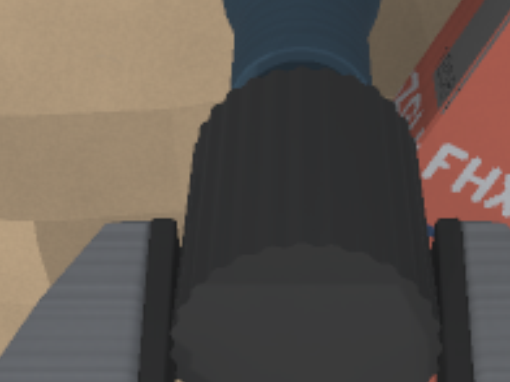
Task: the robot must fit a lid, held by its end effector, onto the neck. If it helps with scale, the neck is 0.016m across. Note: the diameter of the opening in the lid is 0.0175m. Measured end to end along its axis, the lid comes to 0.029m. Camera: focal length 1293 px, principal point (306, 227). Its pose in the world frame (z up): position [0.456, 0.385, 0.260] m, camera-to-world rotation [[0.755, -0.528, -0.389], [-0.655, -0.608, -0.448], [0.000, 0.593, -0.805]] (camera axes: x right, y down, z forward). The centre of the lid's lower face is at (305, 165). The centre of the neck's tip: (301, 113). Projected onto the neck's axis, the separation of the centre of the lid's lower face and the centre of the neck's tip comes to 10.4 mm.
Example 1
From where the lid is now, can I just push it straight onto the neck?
Yes. It's lined up and straight, so guide it straight on.
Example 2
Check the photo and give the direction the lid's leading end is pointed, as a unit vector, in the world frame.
[0.00, 0.00, -1.00]
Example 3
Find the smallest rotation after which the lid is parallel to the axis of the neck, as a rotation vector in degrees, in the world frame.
[0, 0, 0]
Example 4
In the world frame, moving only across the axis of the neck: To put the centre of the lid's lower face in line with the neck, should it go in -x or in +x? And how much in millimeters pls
-x, 0.4 mm
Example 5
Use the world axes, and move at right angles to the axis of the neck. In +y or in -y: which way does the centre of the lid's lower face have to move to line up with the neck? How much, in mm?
+y, 0.3 mm
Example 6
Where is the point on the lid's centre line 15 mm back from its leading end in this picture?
(305, 254)
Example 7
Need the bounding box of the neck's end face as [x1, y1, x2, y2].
[228, 48, 374, 173]
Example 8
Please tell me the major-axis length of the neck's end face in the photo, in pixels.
146 px
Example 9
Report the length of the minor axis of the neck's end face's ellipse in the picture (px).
124 px
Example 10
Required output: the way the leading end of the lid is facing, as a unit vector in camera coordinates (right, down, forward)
[0.00, -0.59, 0.80]
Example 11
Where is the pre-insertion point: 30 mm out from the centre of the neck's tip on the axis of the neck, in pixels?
(300, 285)
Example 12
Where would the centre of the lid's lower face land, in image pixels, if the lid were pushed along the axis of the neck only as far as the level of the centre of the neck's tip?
(305, 112)
